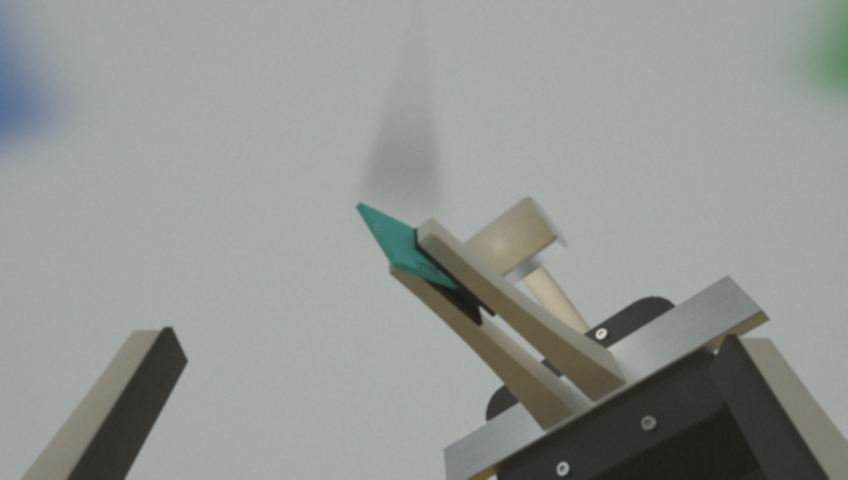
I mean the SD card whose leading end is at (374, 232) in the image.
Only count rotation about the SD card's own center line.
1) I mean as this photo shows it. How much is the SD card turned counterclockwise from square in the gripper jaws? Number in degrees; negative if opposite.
7
